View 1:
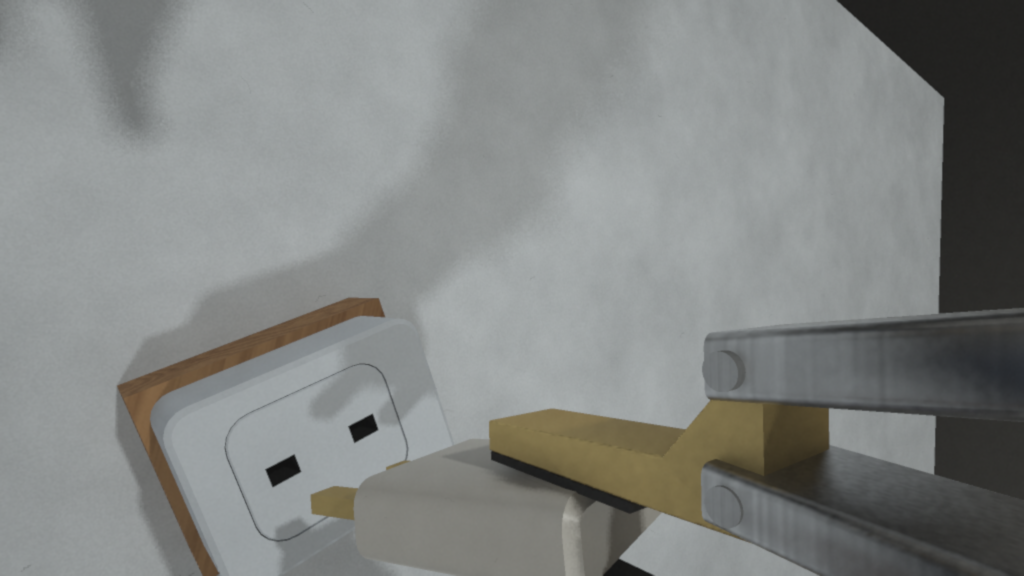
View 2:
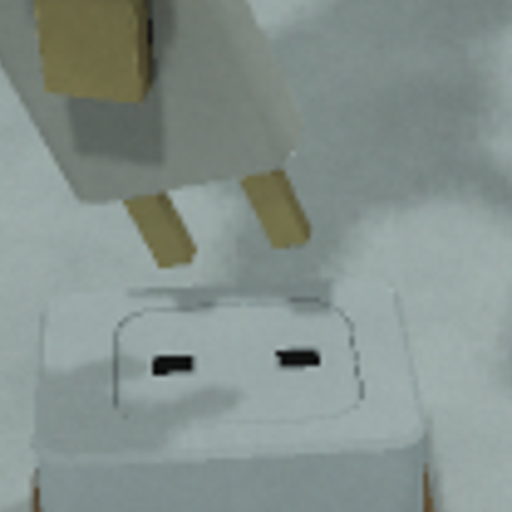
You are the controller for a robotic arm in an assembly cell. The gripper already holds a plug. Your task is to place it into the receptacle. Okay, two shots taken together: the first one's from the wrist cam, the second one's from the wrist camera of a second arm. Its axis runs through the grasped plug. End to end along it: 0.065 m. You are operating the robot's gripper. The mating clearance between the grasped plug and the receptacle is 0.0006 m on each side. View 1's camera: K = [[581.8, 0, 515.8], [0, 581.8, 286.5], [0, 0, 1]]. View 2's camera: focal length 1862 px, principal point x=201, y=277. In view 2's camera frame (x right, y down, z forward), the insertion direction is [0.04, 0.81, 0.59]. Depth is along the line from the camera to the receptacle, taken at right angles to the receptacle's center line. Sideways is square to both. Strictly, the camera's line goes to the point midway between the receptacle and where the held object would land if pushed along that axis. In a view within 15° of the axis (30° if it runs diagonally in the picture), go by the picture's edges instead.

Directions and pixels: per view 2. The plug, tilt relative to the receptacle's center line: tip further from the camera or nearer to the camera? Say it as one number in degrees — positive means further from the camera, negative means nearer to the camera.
-0.9

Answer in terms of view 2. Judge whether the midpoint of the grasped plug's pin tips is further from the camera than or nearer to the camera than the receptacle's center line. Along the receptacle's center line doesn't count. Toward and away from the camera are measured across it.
further

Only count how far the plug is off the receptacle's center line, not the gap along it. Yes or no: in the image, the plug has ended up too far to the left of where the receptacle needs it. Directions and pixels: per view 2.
No

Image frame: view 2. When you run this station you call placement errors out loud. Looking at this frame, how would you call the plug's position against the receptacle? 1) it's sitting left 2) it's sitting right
2

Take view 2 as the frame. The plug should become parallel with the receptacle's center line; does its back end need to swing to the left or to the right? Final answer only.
right

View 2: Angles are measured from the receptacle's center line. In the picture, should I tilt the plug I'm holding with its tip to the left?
Yes

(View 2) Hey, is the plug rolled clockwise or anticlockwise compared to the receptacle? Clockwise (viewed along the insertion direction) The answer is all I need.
clockwise
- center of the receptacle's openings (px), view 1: x=325, y=448
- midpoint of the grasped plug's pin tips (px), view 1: x=360, y=484
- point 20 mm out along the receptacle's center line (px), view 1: x=356, y=466
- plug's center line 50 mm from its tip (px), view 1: x=553, y=503
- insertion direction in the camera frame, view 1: [-0.61, 0.01, 0.79]
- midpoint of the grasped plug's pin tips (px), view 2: x=236, y=251
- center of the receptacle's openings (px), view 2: x=235, y=361
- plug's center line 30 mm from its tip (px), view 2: x=163, y=113
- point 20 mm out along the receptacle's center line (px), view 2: x=232, y=270
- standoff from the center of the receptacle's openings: 21.3 mm
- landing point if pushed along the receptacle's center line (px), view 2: x=239, y=348
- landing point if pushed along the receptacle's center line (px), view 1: x=327, y=463

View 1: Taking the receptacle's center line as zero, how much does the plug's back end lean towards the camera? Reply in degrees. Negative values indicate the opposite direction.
-13.1

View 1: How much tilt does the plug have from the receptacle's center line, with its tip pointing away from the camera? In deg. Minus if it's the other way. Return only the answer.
-13.1

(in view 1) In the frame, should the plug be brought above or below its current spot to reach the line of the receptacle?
Above

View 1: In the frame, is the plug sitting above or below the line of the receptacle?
Below
